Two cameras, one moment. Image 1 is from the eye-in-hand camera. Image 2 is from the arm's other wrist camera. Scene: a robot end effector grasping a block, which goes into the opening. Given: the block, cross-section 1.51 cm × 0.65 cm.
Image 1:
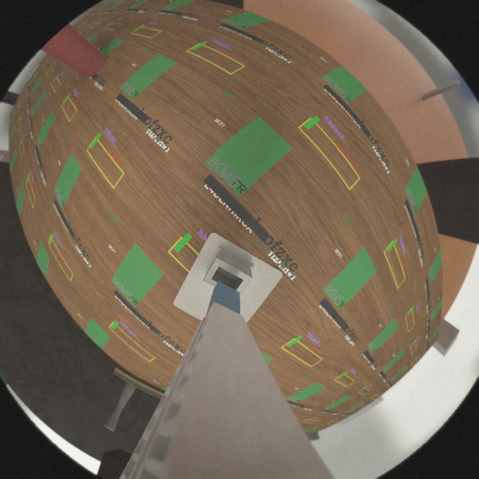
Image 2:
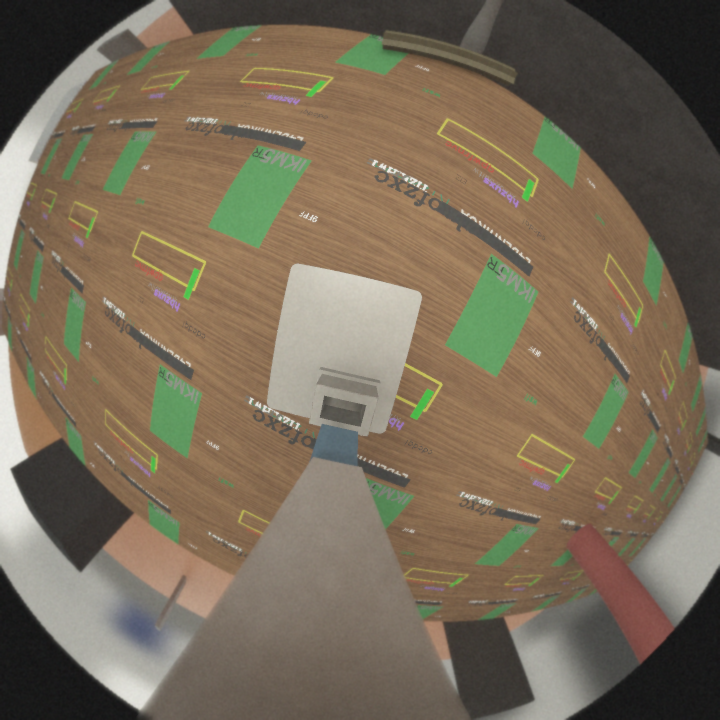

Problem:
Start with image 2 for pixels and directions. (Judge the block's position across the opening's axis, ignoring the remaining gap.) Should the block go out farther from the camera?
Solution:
No
